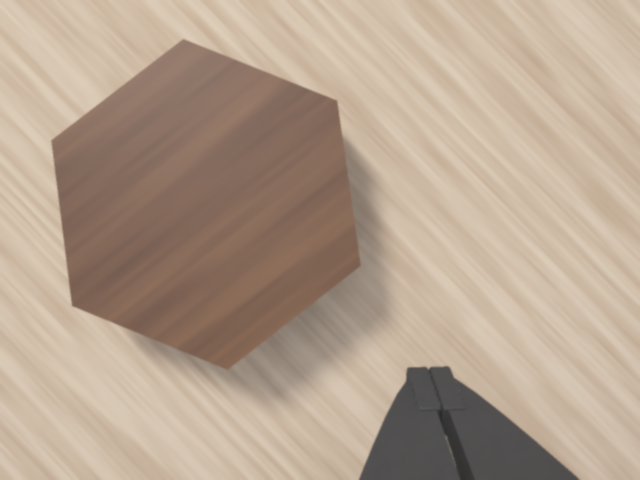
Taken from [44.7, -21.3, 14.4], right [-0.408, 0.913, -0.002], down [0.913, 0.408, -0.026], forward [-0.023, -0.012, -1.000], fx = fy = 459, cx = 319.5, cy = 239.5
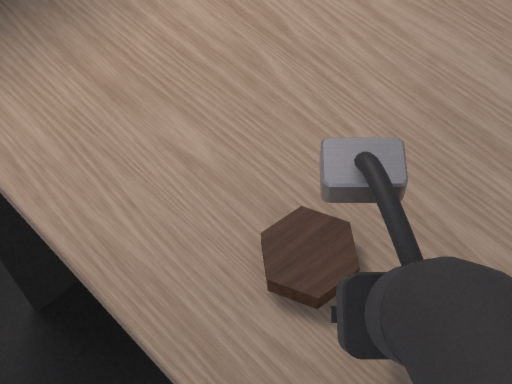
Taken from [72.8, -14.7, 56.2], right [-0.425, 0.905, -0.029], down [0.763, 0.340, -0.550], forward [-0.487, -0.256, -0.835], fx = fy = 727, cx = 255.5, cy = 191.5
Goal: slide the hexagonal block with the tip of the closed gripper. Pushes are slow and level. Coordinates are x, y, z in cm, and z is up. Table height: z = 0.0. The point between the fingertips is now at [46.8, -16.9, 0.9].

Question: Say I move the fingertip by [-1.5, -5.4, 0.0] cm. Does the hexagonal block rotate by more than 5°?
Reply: No
